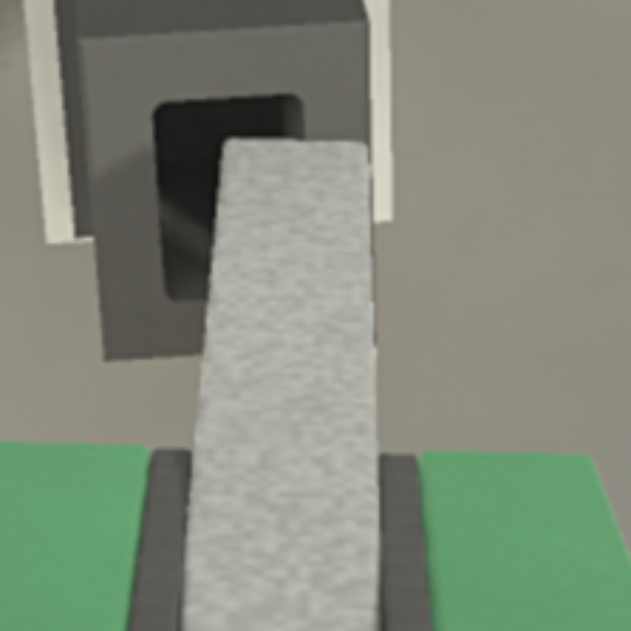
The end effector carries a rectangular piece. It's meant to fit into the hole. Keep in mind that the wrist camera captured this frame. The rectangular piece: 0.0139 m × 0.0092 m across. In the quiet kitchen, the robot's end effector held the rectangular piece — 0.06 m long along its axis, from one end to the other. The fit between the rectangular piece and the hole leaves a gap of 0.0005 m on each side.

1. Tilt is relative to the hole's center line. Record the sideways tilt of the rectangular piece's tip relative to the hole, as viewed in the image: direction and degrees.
Right, 5°
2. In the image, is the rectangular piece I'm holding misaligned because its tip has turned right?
Yes
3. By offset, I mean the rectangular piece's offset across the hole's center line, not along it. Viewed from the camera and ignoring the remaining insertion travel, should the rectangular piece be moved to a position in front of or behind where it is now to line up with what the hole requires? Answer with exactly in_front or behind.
behind
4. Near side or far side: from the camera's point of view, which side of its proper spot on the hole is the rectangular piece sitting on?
Near side
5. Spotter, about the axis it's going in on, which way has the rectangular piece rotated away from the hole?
Clockwise
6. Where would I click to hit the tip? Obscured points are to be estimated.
(294,240)
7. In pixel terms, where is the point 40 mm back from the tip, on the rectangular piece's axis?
(283,552)
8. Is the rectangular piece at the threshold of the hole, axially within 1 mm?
No
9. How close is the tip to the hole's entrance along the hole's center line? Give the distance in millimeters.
8.9 mm
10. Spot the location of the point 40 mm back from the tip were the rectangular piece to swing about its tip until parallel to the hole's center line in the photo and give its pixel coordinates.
(356,578)
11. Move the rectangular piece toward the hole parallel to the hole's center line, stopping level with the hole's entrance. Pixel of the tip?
(283,182)
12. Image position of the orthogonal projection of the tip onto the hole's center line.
(241,258)
